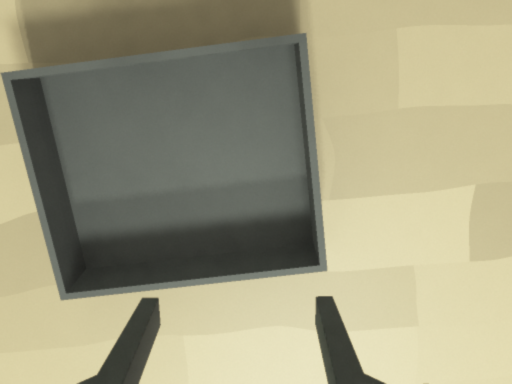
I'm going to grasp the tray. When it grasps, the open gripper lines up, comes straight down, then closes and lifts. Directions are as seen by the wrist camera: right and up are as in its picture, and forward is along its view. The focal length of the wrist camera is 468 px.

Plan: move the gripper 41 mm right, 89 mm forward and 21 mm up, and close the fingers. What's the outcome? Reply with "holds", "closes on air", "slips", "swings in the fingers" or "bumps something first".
closes on air

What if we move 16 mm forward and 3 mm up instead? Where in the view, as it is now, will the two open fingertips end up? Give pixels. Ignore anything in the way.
(168, 293) and (309, 292)

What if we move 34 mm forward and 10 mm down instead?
(176, 315) and (305, 314)

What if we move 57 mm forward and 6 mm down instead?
(185, 292) and (299, 291)

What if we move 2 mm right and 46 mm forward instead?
(185, 284) and (305, 283)

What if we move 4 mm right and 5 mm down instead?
(171, 325) and (327, 324)

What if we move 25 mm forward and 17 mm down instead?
(172, 337) and (307, 336)

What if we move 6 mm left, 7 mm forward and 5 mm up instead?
(146, 291) and (295, 290)
